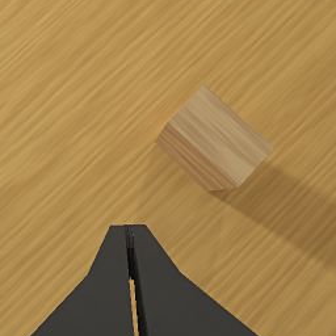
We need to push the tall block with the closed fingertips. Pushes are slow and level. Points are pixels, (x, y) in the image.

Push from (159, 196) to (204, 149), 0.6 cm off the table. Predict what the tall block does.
It slides, and turns counterclockwise by about 40° (seen from above).
